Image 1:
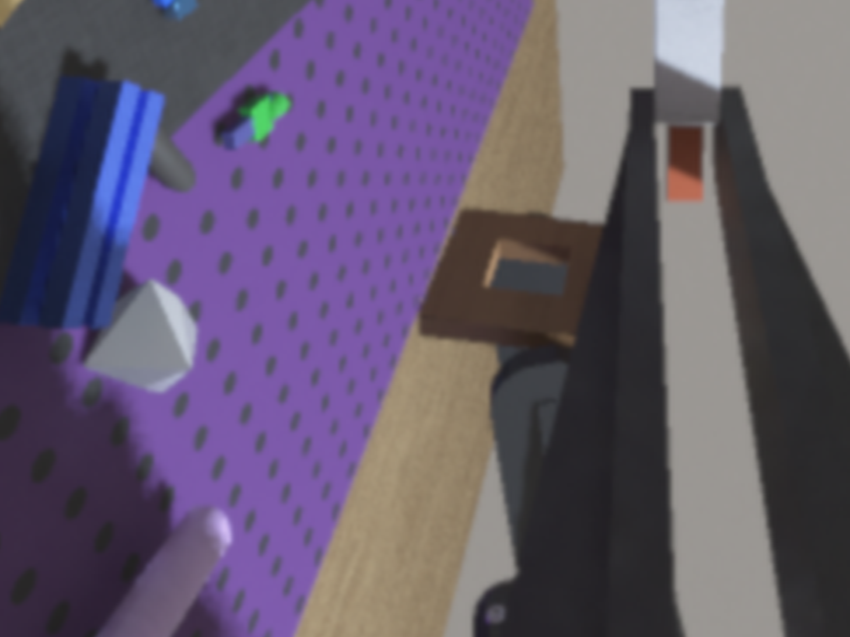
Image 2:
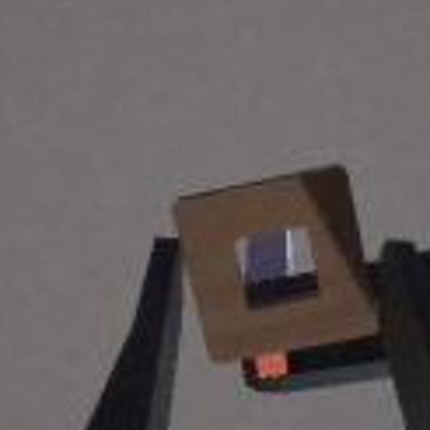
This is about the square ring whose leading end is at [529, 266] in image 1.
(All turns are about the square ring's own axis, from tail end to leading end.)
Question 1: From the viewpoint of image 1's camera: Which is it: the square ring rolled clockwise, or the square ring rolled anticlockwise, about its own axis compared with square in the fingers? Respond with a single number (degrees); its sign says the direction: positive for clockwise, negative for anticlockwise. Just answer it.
14
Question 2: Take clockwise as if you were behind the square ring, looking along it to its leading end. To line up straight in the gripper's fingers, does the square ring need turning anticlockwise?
No
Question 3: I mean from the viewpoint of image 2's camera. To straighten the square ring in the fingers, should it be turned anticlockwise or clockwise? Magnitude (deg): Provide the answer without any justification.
14 degrees clockwise
